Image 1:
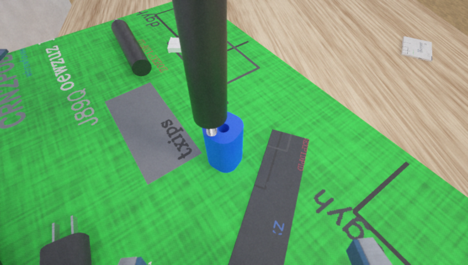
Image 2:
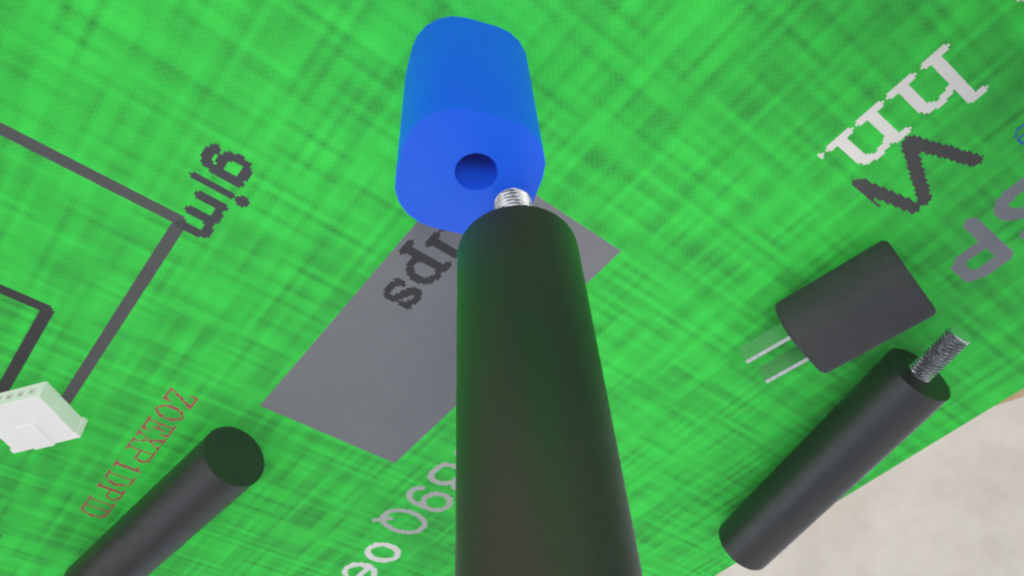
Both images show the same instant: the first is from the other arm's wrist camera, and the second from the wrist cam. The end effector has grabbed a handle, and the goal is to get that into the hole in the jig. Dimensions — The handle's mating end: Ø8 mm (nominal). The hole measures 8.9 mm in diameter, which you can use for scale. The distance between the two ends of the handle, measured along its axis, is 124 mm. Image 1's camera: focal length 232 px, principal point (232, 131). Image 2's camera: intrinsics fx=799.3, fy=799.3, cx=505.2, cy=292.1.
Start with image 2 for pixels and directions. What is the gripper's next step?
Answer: Shift the handle 7.1 mm left and 7.2 mm towards the camera. Then slide it straight in.
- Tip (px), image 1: (211, 132)
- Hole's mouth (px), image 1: (223, 127)
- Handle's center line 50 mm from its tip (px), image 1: (207, 80)
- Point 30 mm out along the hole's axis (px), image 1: (221, 100)
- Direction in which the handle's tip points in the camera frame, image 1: [-0.02, 0.60, 0.80]
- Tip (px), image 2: (512, 203)
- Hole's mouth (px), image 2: (476, 171)
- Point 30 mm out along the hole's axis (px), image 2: (480, 261)
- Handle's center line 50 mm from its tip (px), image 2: (528, 368)
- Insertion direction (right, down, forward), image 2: [-0.05, -0.64, 0.77]
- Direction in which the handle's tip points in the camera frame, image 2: [-0.04, -0.62, 0.78]
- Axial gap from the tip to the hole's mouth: 1.8 mm
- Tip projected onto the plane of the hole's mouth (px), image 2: (512, 198)
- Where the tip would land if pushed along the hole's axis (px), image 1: (212, 133)
